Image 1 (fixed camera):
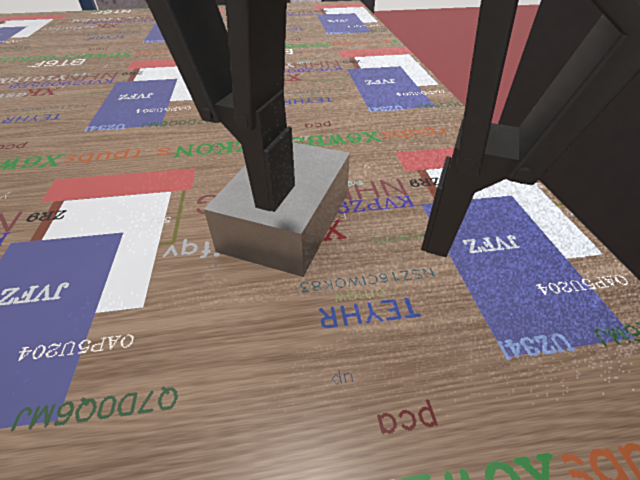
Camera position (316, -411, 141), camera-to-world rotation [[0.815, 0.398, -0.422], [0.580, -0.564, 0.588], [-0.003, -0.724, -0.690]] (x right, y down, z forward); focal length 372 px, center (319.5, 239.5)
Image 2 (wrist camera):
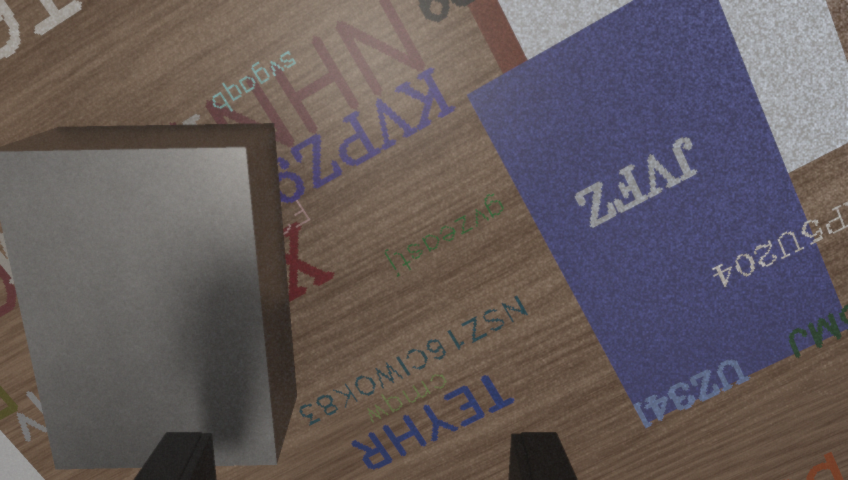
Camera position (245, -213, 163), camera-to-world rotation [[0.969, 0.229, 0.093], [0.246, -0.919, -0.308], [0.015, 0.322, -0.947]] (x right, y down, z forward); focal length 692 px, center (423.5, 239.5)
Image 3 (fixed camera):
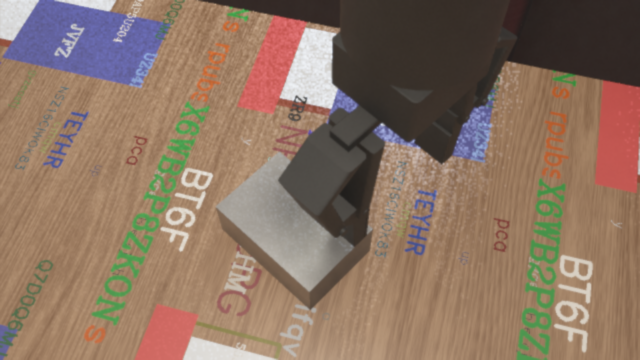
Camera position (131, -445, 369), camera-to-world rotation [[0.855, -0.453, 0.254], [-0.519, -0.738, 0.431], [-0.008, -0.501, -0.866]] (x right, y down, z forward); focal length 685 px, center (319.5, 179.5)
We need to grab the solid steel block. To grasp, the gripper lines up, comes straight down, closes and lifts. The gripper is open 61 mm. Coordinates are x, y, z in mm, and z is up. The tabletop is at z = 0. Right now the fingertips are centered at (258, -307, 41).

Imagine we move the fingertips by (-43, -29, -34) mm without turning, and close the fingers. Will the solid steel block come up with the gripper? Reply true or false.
false

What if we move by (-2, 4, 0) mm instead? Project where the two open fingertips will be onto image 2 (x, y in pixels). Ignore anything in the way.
(208, 455) and (502, 455)
